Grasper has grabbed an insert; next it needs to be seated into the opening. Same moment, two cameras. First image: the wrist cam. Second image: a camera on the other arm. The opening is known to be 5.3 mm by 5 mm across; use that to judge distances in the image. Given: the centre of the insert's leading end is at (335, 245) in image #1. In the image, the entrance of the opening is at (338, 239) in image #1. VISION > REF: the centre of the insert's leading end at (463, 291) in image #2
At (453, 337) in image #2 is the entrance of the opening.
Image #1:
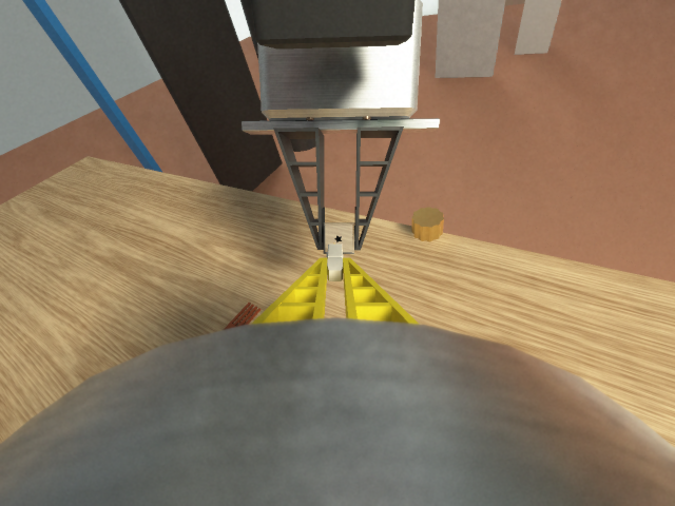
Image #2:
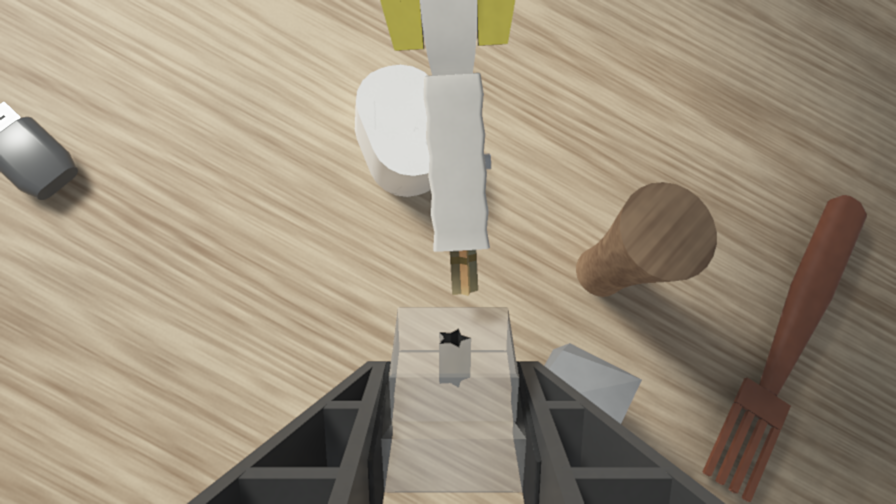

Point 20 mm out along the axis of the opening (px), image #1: (336, 239)
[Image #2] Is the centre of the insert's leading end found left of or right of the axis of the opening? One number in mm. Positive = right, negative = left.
1.6
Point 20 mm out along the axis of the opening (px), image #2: (454, 222)
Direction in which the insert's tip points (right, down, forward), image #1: [0.00, -0.26, 0.97]
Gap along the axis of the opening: 5.9 mm
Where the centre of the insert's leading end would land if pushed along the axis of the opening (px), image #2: (463, 322)
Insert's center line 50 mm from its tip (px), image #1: (335, 271)
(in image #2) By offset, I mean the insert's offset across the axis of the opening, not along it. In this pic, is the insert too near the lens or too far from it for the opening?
Too far
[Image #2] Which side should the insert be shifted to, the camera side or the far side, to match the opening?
The camera side, 4.2 mm.
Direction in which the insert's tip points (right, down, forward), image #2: [0.06, 0.96, 0.28]
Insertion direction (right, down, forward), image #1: [0.06, -0.06, 1.00]
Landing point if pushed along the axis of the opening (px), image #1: (335, 245)
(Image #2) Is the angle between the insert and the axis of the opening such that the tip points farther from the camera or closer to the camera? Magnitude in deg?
Closer, 11°
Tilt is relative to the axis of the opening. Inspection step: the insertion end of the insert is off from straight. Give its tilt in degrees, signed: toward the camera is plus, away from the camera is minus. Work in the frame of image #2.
11°
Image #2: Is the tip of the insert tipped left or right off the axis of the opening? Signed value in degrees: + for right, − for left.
3
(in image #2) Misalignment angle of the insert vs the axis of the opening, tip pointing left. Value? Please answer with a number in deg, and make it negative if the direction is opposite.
-3
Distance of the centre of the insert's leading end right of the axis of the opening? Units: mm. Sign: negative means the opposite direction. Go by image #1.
-1.7
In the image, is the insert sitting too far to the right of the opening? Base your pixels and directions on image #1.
No
